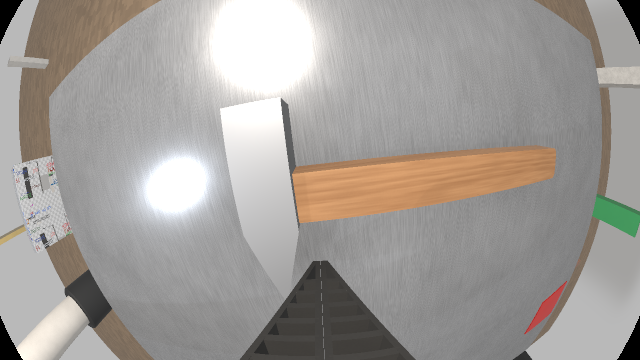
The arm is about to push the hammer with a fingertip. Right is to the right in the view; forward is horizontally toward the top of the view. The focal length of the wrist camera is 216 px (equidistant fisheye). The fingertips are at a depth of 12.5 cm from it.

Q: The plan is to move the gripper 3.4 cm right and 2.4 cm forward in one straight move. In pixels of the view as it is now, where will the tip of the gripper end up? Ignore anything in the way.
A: (379, 234)

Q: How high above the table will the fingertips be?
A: 1.5 cm

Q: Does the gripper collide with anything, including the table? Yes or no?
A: No

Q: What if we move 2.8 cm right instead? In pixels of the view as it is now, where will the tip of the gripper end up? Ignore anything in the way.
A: (365, 268)

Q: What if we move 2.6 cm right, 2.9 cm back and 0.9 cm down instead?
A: (356, 292)
